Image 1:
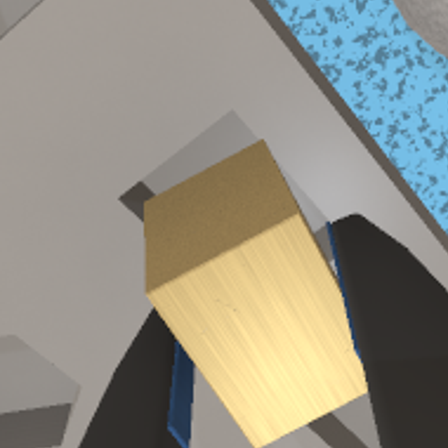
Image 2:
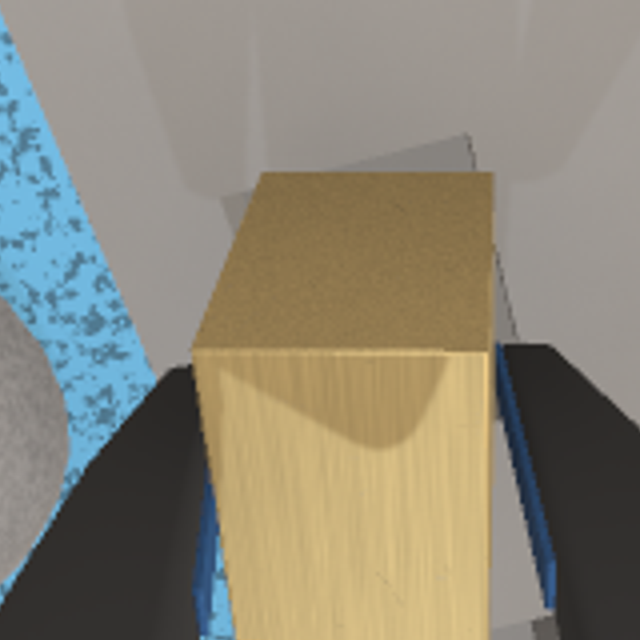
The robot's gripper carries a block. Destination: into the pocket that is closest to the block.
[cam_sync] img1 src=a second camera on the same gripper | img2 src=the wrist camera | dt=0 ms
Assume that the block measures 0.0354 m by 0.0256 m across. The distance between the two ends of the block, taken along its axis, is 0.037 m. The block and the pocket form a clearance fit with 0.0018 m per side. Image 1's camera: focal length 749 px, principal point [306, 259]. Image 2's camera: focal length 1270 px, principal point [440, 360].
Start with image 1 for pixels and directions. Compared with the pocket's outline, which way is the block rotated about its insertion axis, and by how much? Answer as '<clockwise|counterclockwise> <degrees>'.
clockwise 12
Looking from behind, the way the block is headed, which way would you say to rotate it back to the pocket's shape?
Counterclockwise.
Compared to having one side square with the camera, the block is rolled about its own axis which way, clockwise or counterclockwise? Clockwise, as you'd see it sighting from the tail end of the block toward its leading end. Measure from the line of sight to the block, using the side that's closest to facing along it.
Counterclockwise
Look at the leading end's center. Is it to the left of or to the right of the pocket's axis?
Right
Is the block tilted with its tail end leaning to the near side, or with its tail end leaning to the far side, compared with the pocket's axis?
Near side
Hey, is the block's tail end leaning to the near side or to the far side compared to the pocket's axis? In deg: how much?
Near side, 5°
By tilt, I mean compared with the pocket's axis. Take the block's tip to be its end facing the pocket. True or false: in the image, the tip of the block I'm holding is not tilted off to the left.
False
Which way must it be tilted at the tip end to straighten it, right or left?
right
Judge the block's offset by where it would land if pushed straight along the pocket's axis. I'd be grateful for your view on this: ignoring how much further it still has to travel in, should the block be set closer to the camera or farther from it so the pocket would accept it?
closer
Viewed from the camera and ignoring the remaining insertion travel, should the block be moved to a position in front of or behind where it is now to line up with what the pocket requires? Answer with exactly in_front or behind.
in_front
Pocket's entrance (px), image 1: [238, 223]
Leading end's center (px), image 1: [246, 242]
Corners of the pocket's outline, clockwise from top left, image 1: [117, 198], [232, 109], [351, 246], [244, 320]
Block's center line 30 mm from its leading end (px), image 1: [269, 318]
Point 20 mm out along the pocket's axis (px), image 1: [240, 277]
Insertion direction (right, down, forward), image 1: [-0.09, -0.53, 0.85]
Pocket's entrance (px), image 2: [386, 311]
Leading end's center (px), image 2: [385, 309]
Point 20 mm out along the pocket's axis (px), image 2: [396, 399]
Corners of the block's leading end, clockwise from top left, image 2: [261, 170], [494, 170], [494, 433], [289, 430]
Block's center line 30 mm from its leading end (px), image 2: [358, 466]
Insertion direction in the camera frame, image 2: [-0.09, -0.51, 0.86]
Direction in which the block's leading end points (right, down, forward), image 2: [0.05, -0.54, 0.84]
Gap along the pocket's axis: 4.3 mm
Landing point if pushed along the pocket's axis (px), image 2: [383, 293]
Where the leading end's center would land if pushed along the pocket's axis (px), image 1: [246, 232]
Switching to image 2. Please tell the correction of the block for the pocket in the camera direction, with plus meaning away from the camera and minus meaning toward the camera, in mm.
+2.5 mm
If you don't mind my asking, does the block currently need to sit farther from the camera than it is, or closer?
farther
